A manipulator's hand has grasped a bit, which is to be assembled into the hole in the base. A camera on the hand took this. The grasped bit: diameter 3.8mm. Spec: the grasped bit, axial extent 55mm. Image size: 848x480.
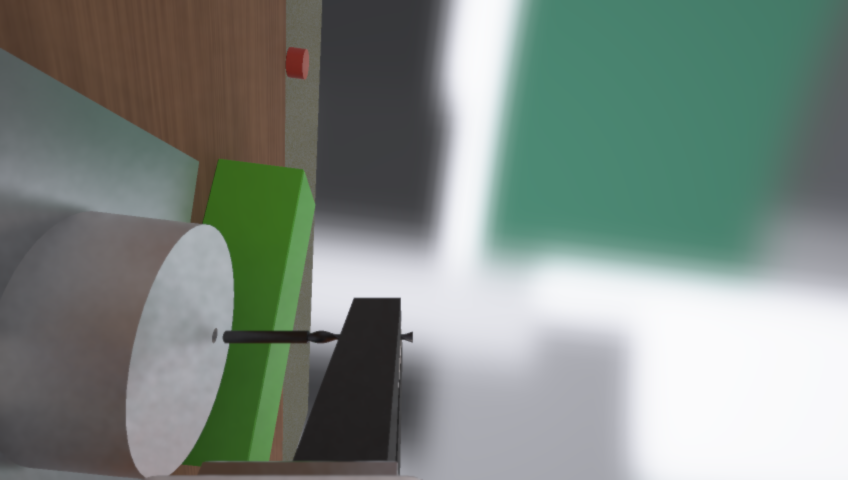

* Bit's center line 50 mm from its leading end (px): (397, 336)
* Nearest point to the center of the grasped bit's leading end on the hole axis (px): (224, 336)
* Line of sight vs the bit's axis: 69°
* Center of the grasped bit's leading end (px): (224, 336)
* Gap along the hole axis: 2.8 mm
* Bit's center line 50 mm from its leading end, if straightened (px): (396, 356)
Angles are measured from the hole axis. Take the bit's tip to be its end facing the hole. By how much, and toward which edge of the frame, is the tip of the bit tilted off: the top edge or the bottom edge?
6° toward the bottom edge
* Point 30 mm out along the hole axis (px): (318, 347)
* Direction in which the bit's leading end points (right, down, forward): [-1.00, 0.00, 0.00]
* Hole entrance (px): (214, 335)
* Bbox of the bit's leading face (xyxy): [222, 330, 227, 343]
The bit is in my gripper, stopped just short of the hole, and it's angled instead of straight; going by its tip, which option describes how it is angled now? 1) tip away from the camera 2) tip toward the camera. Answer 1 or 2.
1
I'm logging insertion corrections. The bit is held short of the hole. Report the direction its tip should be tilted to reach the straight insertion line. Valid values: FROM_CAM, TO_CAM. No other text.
TO_CAM
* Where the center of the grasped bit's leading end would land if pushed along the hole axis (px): (214, 335)
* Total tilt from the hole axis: 7°
